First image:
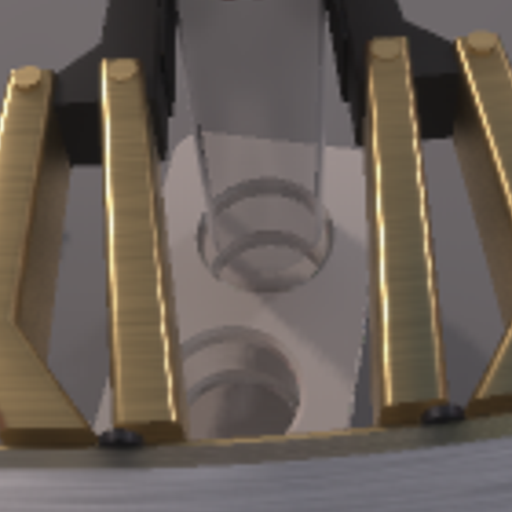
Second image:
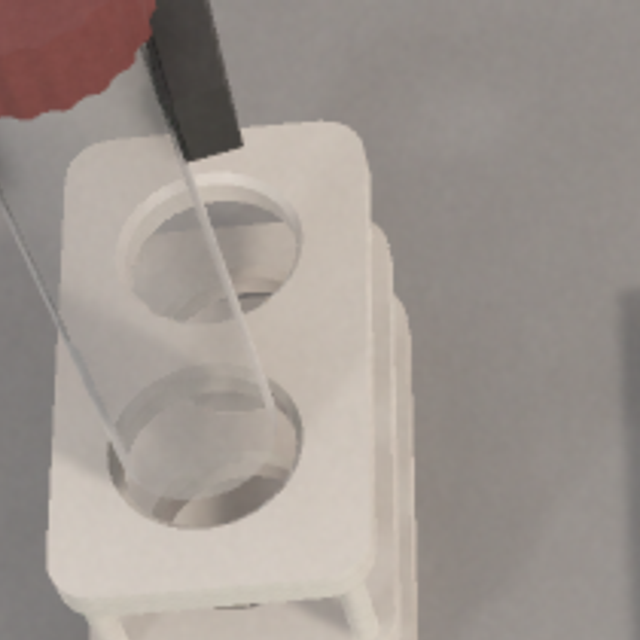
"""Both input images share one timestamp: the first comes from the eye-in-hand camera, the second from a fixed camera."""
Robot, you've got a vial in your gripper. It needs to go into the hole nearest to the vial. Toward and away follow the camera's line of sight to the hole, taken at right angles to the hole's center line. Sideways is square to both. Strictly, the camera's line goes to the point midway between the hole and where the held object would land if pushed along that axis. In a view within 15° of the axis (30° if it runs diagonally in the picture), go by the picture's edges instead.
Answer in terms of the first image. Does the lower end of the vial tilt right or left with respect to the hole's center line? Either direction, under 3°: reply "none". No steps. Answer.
none
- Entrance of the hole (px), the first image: [265, 234]
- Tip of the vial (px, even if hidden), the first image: [265, 224]
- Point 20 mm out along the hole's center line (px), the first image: [261, 192]
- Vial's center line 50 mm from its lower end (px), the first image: [257, 101]
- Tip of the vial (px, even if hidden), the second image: [198, 434]
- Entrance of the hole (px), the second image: [205, 445]
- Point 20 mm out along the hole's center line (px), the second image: [178, 377]
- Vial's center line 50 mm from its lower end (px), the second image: [122, 250]
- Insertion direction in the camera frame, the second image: [0.06, 0.41, 0.91]
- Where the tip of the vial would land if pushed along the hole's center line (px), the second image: [203, 447]
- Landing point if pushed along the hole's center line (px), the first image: [266, 233]
